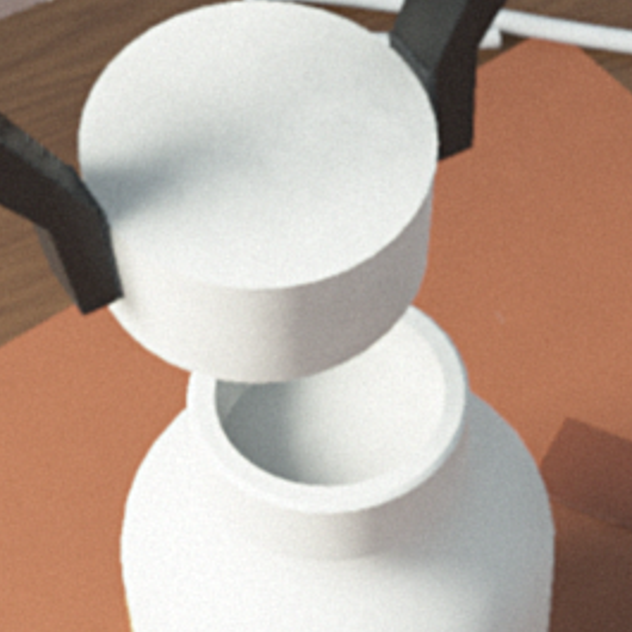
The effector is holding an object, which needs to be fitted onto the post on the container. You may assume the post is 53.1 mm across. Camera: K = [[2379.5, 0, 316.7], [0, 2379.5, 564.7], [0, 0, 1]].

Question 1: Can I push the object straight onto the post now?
No. Swing the object's upper end 2.6° left and 4.9° away from the camera, pivoting on its lower end. Shift the object 10.1 mm right. Then push it straight on.
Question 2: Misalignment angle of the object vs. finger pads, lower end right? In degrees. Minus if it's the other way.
-0.5
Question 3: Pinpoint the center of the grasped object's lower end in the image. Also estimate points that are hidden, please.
[260, 241]
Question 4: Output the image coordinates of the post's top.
[328, 391]
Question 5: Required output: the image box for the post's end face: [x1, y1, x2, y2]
[193, 286, 463, 503]
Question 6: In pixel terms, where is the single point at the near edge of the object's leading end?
[269, 383]
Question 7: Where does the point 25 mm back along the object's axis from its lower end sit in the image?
[258, 151]
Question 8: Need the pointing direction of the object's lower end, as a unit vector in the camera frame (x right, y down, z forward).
[-0.01, 0.47, 0.88]
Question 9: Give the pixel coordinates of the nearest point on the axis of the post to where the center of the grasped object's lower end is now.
[319, 236]
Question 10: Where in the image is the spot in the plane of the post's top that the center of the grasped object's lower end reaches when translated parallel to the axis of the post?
[274, 396]
